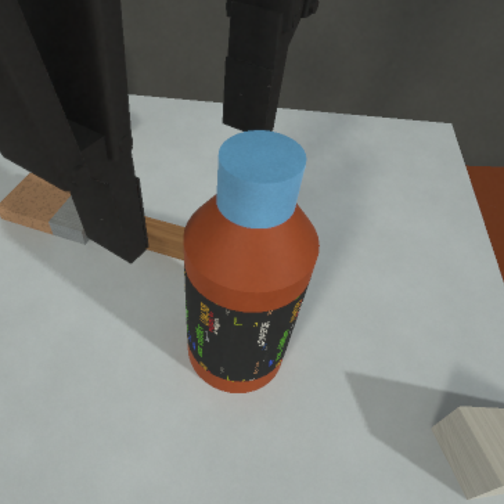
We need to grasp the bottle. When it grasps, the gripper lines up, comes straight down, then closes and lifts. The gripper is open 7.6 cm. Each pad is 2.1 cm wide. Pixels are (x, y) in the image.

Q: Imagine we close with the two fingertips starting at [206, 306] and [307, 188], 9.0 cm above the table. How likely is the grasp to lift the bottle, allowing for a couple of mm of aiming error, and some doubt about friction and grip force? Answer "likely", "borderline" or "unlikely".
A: likely
